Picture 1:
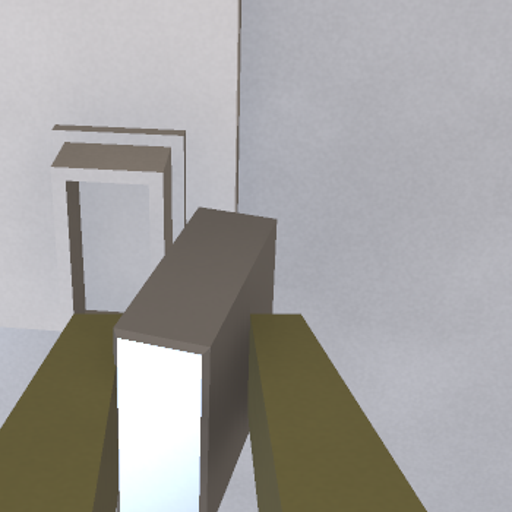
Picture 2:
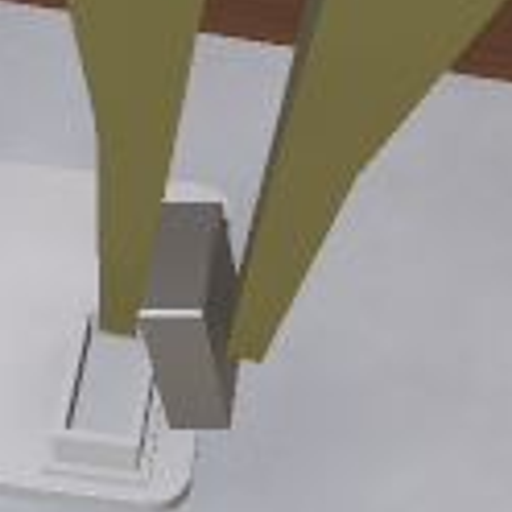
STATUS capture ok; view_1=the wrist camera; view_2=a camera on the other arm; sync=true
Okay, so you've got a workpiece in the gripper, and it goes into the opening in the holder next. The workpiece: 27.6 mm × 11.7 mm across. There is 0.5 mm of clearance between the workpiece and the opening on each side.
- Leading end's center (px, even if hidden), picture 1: (236, 293)
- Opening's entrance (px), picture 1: (110, 264)
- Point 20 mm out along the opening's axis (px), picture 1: (81, 343)
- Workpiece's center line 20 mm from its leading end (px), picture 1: (195, 370)
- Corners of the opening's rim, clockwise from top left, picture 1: (65, 180), (148, 184), (152, 343), (75, 338)
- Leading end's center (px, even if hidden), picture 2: (209, 374)
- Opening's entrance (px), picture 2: (109, 371)
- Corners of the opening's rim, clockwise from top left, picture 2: (90, 311), (151, 318), (129, 436), (64, 427)
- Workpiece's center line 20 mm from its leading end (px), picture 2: (193, 306)
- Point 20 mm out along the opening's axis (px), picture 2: (107, 309)
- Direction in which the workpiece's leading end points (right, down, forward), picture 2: [0.17, 0.71, 0.68]
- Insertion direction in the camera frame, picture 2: [-0.01, 0.67, 0.74]
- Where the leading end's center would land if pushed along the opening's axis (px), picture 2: (208, 387)
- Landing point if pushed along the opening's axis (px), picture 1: (238, 277)
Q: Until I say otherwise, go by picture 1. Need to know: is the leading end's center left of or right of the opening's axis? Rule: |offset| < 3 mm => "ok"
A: Right
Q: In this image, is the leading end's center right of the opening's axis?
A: Yes
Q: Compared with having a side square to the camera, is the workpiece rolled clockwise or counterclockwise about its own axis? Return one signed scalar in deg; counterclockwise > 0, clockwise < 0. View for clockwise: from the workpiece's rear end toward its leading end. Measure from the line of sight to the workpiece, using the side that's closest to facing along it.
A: 22
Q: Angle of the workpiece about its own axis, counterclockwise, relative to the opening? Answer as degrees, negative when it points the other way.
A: 0
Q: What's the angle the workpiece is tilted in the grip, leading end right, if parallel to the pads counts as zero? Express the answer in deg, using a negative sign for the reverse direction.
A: 18
